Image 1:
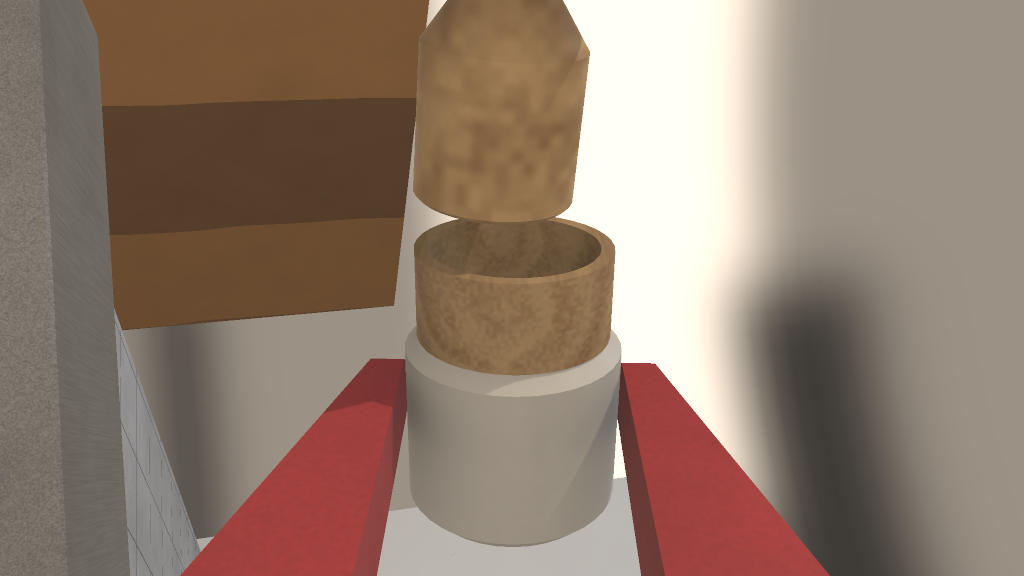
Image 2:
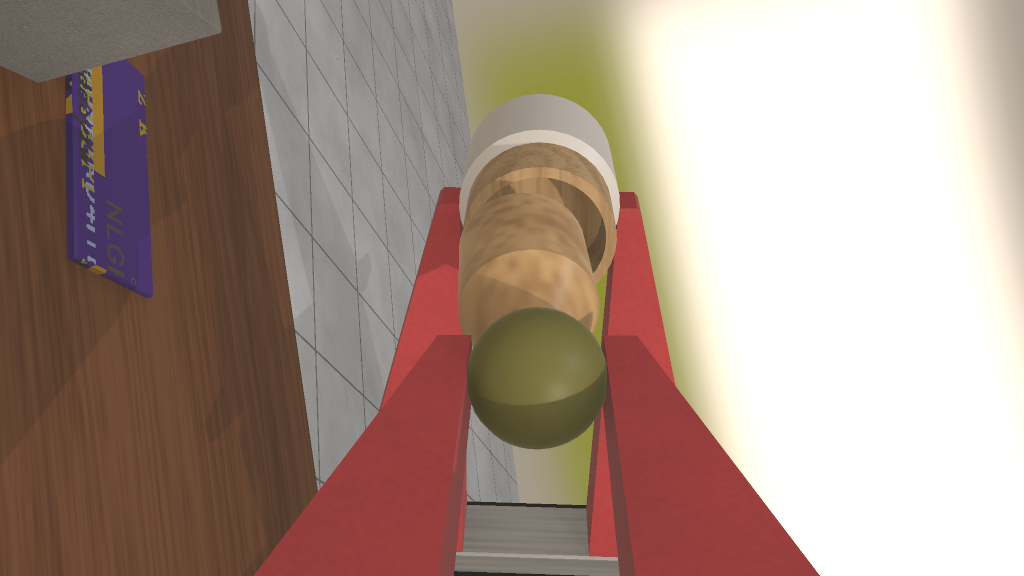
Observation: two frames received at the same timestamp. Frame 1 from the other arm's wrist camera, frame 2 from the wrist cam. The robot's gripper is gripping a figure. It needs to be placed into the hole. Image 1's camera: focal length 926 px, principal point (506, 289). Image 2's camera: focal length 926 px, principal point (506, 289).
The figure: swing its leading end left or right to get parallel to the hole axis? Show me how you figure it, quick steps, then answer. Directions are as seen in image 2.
Leading end at (521, 248)
30 mm back along its center line: (535, 364)
If it were straight, that would be at (518, 354)
The difference has a component of 17.5 px right
At about 8.16 px/mm, that's 17.5 / 8.16 = 2.1 mm
Its tail end leans asin(2.1 / 30) = 4° that way, so its leading end points left
Answer: right
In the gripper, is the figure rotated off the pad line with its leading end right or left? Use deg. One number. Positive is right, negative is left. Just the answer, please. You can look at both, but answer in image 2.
-4
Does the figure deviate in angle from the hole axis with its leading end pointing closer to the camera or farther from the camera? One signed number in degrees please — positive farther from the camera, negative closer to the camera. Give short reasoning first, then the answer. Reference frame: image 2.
Leading end at (521, 248)
30 mm back along its center line: (535, 364)
If it were straight, that would be at (518, 354)
The difference has a component of 10.0 px farther from the camera
At about 6.91 px/mm, that's 10.0 / 6.91 = 1.4 mm
Its tail end leans asin(1.4 / 30) = 3° that way, so its leading end points closer to the camera
Answer: -3
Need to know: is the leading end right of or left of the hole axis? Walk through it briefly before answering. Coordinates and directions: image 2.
Leading end at (521, 248), hole at (539, 239)
Gap along the axis ≈ 5.8 mm
Pushed straight in, it lands at (522, 232)
Its miss has a component of 17.1 px left
Scale that way ≈ 6.39 px/mm
Offset = 17.1 / 6.39 = 2.7 mm
Answer: left
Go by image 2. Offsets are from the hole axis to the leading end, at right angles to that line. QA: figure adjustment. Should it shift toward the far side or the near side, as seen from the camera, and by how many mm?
Far side, 1.2 mm
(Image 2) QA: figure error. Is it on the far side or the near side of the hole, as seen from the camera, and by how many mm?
Near side, 1.2 mm
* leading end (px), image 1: (492, 196)
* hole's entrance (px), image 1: (514, 245)
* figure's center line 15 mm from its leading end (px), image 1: (502, 70)
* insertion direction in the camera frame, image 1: [-0.01, 0.92, 0.39]
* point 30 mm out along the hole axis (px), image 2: (539, 339)
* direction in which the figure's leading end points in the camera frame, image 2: [-0.04, -0.51, 0.86]
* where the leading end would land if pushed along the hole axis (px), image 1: (492, 241)
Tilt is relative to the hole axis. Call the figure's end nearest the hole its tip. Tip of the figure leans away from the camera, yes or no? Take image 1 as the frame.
Yes
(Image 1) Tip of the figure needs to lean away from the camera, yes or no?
No
